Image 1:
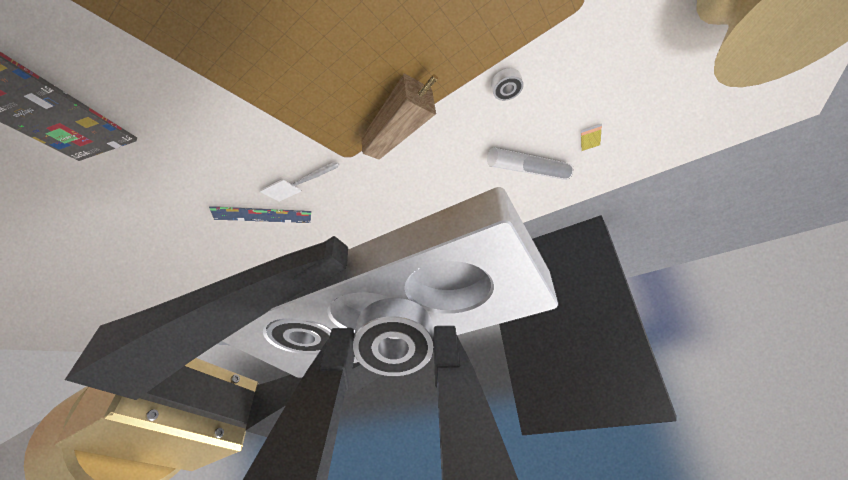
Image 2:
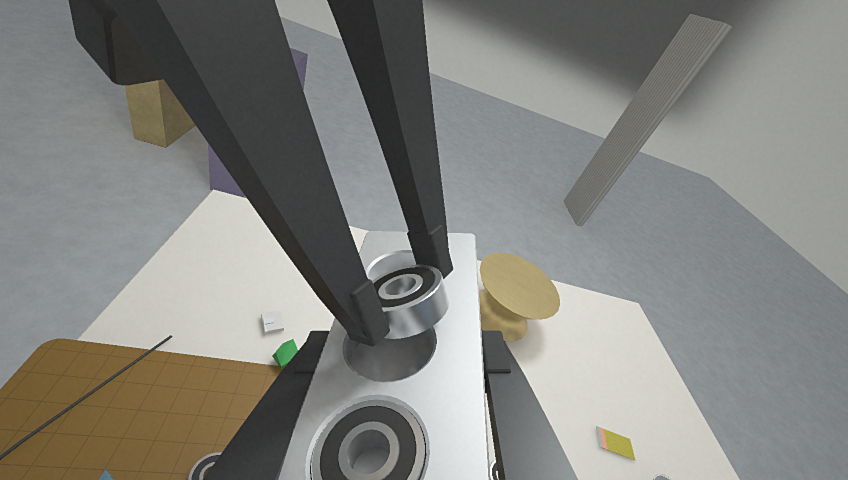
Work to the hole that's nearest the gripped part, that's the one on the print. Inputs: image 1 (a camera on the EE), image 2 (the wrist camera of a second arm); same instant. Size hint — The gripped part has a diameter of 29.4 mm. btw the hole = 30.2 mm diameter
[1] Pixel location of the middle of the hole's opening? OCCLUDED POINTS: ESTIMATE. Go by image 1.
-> (368, 315)
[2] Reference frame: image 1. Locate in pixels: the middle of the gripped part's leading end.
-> (395, 328)
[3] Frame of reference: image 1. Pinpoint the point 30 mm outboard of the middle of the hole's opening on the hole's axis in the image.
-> (357, 392)
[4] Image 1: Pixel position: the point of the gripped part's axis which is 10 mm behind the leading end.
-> (393, 347)
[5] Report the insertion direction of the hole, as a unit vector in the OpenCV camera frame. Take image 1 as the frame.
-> [0.00, -0.73, 0.68]
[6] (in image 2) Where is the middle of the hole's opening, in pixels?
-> (390, 340)
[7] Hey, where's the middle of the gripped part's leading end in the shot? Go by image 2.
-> (408, 310)
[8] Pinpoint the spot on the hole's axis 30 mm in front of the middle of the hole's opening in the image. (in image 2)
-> (382, 274)
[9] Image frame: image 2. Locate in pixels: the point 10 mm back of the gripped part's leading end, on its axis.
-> (400, 287)
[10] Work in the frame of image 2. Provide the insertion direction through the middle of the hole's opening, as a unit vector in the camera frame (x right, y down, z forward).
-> [0.01, 0.81, 0.58]
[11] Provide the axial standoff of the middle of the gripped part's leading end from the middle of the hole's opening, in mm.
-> 5.3 mm
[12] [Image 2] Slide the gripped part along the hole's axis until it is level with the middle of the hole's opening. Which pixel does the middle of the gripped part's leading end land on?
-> (409, 321)
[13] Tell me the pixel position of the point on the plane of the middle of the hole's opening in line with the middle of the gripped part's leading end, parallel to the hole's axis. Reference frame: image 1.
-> (396, 316)
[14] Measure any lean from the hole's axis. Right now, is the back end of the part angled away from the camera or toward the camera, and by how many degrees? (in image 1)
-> Toward the camera, 18 degrees
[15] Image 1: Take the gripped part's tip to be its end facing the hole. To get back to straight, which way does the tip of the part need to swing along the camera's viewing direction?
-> Toward the camera
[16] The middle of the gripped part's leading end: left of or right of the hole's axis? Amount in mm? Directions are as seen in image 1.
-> right, 10.7 mm
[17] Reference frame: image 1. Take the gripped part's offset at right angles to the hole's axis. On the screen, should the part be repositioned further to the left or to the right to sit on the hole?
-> It should be repositioned further to the left.
